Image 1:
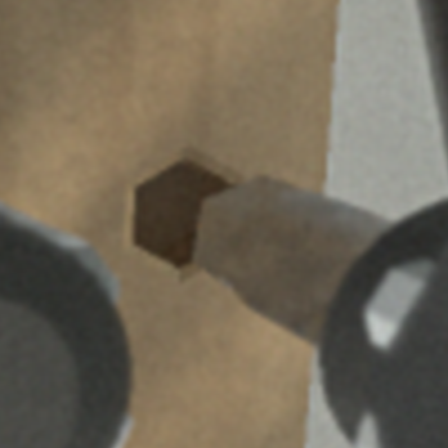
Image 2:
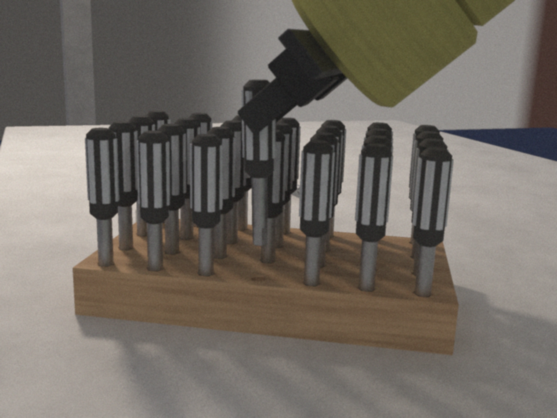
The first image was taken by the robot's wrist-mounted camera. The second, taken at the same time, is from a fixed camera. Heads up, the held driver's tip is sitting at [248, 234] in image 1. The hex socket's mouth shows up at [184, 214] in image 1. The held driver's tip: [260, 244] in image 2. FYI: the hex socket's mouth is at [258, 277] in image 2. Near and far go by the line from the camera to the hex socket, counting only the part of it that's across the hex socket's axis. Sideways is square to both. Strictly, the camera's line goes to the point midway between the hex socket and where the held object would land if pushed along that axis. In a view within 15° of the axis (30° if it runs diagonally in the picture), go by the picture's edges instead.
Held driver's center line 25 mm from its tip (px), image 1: [372, 293]
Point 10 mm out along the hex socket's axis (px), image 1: [220, 227]
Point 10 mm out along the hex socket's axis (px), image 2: [258, 260]
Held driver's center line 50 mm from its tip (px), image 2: [259, 151]
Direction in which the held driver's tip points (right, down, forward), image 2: [0.00, 0.97, 0.26]
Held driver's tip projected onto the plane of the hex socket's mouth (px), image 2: [259, 277]
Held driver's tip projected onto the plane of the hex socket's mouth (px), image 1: [177, 209]
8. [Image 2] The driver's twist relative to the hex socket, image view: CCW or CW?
CW
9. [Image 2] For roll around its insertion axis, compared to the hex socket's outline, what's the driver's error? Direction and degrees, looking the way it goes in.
Clockwise 6°
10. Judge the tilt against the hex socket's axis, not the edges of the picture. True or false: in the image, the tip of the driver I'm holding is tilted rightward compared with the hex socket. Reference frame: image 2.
True
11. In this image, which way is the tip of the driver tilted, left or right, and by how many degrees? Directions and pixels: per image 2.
Right, 2 degrees
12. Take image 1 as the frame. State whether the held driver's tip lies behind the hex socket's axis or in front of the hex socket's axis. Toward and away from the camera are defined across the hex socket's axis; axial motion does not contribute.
In front
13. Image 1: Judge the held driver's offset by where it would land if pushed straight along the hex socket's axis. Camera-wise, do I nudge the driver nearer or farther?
farther
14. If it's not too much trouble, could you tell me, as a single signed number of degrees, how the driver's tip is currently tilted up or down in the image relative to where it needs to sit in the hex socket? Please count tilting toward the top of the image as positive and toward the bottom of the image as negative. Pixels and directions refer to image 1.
+2°
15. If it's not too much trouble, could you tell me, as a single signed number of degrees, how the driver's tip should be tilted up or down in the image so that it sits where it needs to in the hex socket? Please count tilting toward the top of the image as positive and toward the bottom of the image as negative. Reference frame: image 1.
-2°
